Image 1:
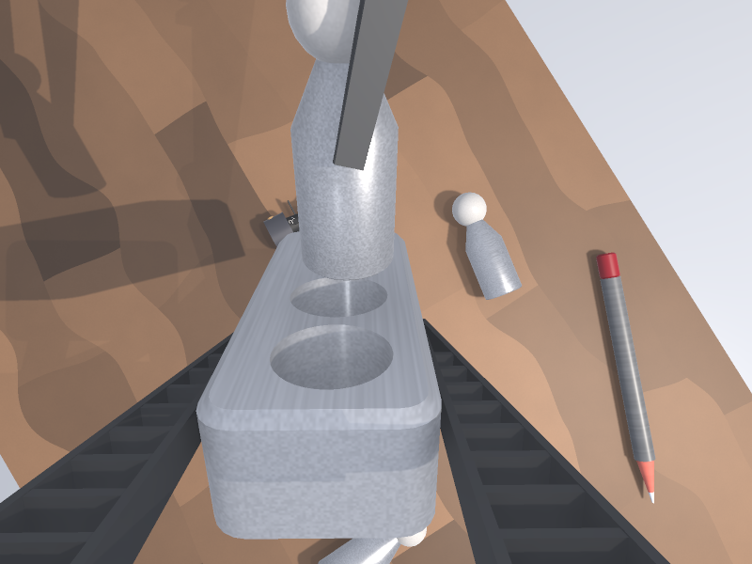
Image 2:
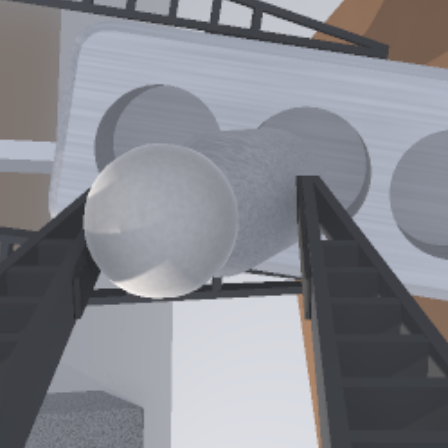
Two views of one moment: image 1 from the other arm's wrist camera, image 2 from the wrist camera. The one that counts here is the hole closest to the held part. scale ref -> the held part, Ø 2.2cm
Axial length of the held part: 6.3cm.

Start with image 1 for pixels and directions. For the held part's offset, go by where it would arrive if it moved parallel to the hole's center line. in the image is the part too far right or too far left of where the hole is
too far right
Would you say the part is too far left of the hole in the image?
No
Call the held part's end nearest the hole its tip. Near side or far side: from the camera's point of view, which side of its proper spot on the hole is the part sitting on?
Near side
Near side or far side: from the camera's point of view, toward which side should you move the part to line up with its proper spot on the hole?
Far side
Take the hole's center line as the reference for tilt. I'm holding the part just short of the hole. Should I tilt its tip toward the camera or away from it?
Toward the camera.
